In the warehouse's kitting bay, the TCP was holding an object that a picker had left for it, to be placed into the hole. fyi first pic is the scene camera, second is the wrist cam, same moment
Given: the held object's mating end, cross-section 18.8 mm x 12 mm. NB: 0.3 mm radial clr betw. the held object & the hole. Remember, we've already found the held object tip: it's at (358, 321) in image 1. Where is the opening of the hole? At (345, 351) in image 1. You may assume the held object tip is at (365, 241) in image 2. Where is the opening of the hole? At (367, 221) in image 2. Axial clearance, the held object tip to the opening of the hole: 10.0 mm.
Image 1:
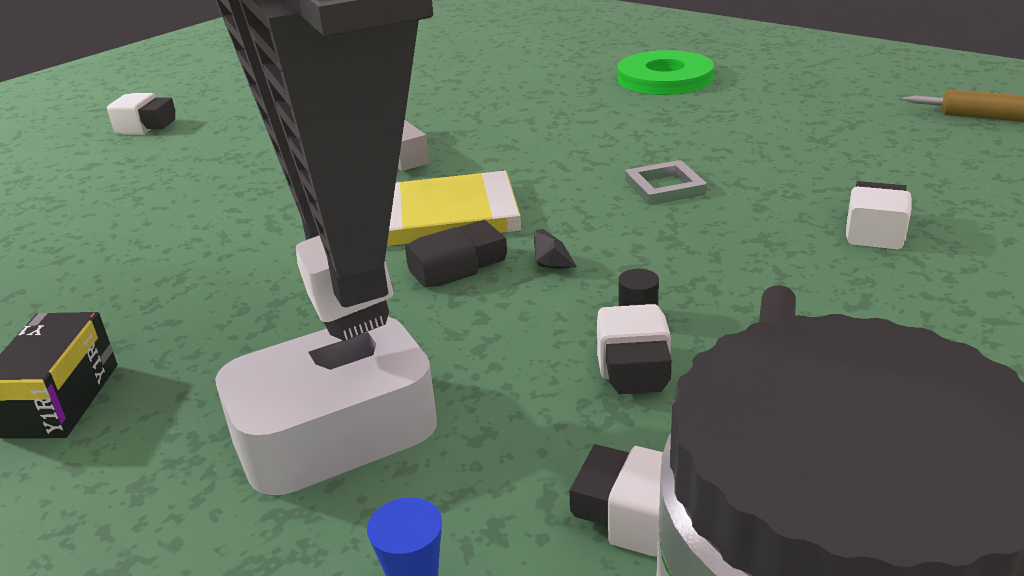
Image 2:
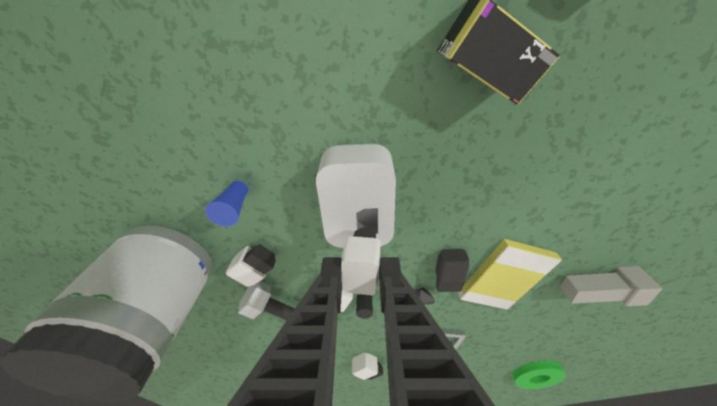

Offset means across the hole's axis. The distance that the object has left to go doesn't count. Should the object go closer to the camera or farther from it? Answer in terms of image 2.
Closer
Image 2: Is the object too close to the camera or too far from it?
Too far
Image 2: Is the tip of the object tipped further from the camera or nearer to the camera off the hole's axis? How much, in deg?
7° further
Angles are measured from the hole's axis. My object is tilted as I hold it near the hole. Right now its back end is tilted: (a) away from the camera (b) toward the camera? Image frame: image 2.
b
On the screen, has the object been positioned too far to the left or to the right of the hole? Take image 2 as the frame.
It has been positioned too far to the left.
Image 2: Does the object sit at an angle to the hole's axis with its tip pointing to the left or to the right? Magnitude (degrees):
7° right
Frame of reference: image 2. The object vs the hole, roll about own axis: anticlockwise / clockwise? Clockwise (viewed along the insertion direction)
clockwise
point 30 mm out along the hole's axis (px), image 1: (328, 266)
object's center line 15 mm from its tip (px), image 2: (362, 259)
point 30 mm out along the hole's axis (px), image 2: (368, 262)
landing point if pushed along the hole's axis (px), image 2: (365, 229)
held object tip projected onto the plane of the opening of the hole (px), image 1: (363, 348)
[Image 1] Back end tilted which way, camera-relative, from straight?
Toward the camera.
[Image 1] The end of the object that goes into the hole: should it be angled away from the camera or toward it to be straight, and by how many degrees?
Toward the camera, 8°
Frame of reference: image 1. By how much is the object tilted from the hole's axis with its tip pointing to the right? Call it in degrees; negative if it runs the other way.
5
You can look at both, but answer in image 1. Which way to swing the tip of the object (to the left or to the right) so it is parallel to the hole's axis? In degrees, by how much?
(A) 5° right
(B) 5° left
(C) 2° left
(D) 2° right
B
